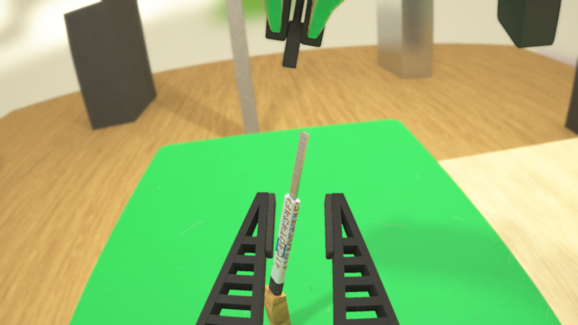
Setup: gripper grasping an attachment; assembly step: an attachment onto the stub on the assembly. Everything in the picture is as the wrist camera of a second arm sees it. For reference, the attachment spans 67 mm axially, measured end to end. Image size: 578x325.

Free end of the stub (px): [304, 132]
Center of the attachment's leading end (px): [288, 67]
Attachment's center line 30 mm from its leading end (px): [298, 9]
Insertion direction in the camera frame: [-0.17, 0.92, 0.35]
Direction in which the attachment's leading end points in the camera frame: [-0.17, 0.92, 0.35]
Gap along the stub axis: 27.9 mm
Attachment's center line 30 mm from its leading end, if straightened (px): [298, 9]
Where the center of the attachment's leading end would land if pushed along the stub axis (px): [280, 118]

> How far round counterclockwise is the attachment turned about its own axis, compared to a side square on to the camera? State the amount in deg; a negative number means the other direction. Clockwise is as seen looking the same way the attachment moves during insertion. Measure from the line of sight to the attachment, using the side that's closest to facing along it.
+3

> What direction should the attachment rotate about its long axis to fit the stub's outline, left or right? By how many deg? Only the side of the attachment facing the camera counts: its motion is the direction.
Right, 27 degrees

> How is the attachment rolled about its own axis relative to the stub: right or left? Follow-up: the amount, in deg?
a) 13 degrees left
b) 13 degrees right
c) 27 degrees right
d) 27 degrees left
d

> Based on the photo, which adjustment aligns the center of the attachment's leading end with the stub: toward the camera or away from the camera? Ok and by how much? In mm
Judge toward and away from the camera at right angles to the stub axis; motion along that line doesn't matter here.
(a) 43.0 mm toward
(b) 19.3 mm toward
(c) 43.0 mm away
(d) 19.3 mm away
b

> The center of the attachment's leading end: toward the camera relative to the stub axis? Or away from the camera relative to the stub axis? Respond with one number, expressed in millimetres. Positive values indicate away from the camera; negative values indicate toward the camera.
+19.3
